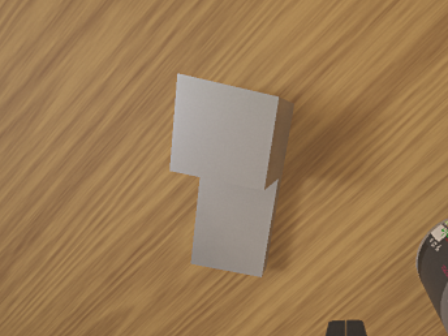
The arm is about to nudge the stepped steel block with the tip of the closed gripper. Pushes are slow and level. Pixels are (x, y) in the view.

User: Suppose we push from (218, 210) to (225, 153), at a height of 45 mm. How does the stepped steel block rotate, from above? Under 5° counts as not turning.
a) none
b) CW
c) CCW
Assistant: a
